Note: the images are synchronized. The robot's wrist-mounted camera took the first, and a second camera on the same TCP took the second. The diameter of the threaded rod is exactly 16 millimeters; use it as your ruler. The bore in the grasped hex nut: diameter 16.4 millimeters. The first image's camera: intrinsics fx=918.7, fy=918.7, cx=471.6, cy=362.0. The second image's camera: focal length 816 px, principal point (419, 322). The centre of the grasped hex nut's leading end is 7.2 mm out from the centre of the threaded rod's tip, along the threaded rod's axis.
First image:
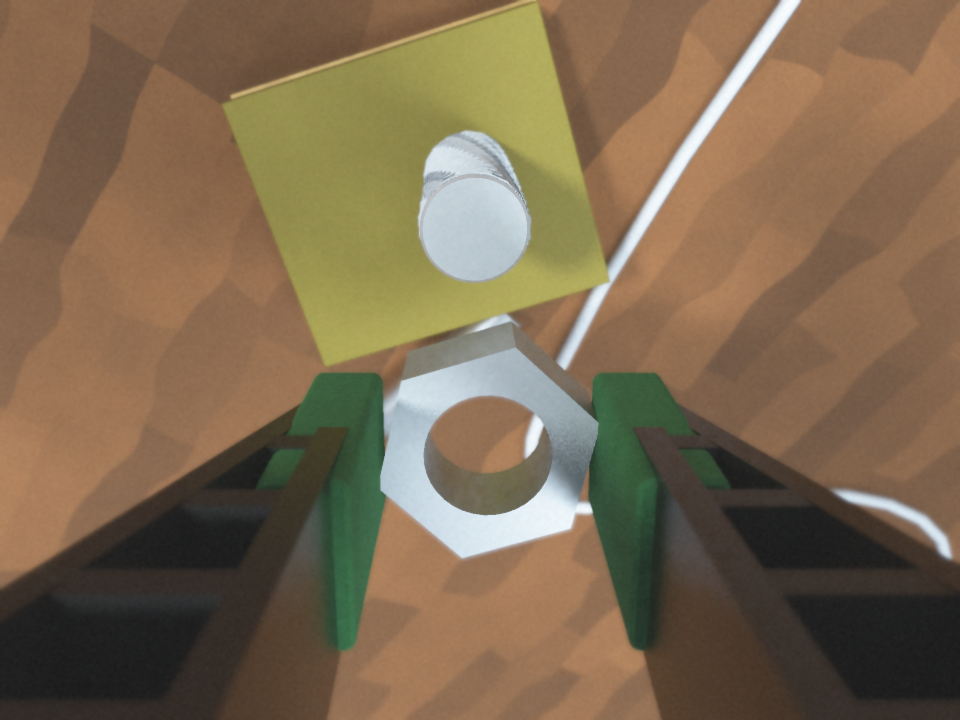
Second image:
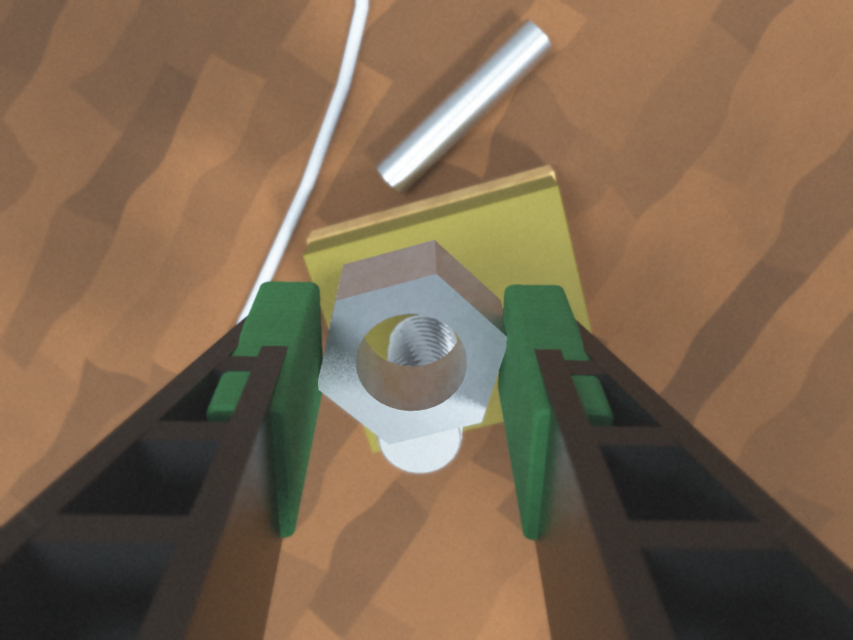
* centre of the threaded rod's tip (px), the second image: (419, 438)
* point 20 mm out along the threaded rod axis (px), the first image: (480, 270)
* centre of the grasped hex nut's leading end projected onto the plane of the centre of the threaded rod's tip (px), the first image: (484, 398)
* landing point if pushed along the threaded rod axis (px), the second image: (413, 306)
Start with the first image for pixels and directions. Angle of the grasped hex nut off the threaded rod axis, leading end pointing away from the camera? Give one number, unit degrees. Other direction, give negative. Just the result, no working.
5
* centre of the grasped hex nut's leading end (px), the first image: (486, 419)
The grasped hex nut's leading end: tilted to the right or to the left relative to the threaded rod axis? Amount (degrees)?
right, 1°
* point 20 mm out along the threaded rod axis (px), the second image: (416, 501)
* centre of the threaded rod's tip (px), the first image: (474, 230)
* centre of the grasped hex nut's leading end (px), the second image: (411, 322)
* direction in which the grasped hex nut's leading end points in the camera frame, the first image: [0.00, -0.29, 0.96]
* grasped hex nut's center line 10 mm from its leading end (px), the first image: (487, 446)
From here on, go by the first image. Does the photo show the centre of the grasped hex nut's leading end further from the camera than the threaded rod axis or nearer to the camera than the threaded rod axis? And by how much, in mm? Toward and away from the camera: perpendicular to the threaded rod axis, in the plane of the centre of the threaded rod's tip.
further, 26 mm
